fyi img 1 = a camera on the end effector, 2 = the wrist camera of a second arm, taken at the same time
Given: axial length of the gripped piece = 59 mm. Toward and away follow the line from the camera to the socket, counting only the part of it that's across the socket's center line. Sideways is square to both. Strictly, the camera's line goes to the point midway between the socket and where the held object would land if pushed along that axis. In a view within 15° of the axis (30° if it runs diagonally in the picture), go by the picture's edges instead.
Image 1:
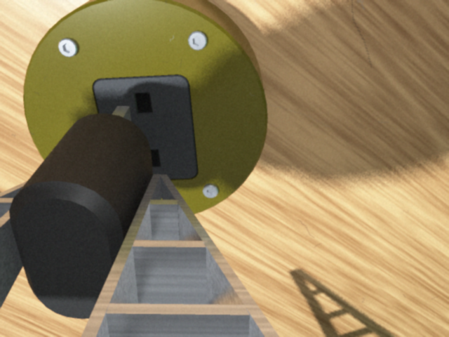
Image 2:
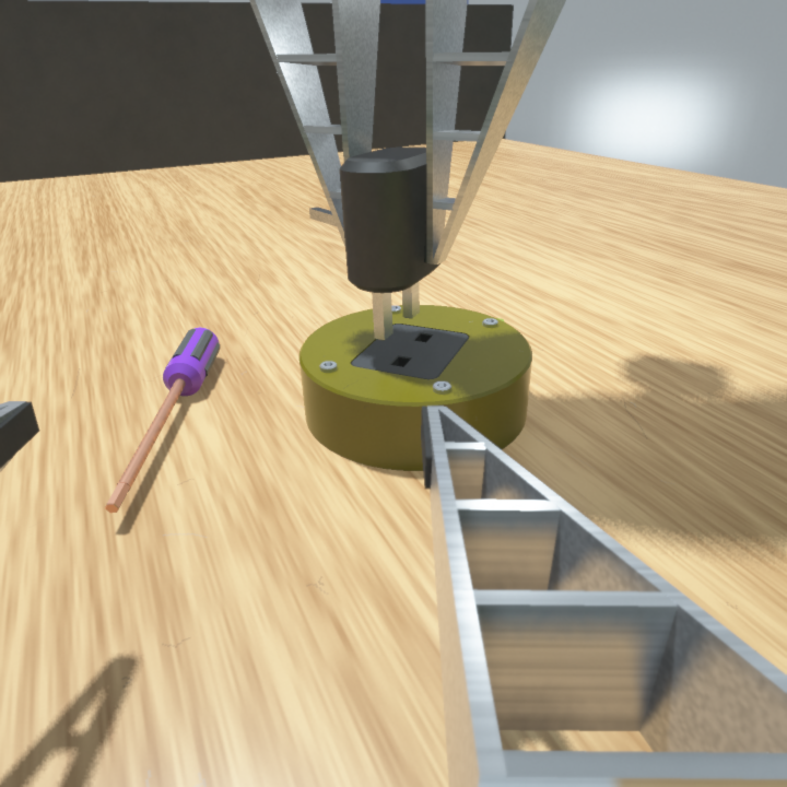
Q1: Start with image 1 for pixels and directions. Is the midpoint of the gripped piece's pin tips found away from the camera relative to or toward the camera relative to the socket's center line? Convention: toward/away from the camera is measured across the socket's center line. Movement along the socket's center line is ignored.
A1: away
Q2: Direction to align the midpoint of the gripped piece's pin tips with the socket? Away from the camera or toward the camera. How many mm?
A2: toward, 2.8 mm
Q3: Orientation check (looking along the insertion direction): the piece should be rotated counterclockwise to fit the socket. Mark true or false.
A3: True
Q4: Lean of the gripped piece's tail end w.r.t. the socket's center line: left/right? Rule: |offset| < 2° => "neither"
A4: neither
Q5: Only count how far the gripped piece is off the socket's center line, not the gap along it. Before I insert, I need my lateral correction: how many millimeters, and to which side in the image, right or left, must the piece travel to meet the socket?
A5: 4.7 mm, right
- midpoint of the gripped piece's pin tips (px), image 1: [128, 144]
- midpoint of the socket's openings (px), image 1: [148, 132]
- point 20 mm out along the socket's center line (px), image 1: [137, 159]
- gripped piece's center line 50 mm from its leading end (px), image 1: [81, 238]
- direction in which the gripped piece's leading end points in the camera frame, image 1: [0.03, -0.51, 0.86]
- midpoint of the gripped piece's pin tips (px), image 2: [398, 326]
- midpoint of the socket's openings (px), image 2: [412, 348]
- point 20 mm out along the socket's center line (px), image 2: [411, 297]
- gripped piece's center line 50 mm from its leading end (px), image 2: [392, 183]
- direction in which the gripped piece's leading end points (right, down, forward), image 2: [0.04, 0.88, 0.48]
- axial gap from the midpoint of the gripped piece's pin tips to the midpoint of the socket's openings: 8.3 mm
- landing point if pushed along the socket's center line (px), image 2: [398, 346]
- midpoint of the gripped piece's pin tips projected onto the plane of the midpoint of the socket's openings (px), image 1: [133, 133]
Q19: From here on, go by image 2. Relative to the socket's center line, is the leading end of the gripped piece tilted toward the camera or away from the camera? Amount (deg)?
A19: toward, 1°
